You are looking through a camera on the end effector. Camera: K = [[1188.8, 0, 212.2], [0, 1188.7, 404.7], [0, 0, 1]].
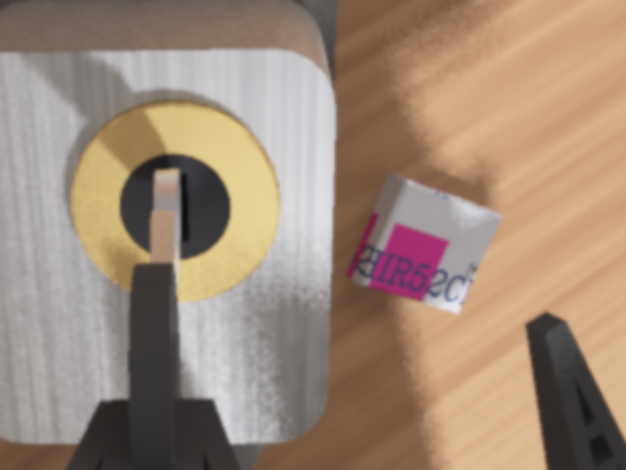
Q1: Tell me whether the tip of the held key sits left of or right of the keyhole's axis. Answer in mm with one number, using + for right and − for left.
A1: -1.5

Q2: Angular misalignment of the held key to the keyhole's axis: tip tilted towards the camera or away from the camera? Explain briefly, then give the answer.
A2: If it were straight, the held key would be seen about 19° from end-on
It's seen about 30° from end-on
Its rear end leans 30 - 19 = 11° away from the camera, so its tip points towards the camera
So: towards

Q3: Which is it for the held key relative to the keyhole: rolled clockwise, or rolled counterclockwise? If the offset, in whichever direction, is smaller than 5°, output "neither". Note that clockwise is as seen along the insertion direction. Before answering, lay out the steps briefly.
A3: Across its tip, its midline runs from (157, 179) to (179, 178)
Matched to the keyhole, that would run from (157, 179) to (179, 178)
So it's rolled about 0°
So: neither

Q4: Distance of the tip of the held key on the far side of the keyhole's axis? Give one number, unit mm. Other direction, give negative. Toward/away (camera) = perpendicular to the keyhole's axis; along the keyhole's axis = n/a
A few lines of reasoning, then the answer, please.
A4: Tip at (168, 178), keyhole at (175, 208)
Gap along the axis ≈ 2.1 mm
Pushed straight in, it lands at (169, 173)
Its miss has a component of 32.8 px towards the camera
Scale that way ≈ 7.37 px/mm
Offset = 32.8 / 7.37 = 4.5 mm
So: -4.5

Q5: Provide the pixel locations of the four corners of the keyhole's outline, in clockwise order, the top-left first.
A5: (160, 173), (187, 173), (189, 241), (163, 242)

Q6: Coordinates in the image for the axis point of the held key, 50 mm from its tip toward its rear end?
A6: (155, 445)

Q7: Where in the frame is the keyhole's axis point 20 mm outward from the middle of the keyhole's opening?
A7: (164, 268)

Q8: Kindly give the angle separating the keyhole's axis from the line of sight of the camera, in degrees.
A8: 20°

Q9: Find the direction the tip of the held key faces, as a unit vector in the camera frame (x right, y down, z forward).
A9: [0.00, -0.65, 0.76]

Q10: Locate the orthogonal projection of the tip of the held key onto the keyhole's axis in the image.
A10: (174, 213)
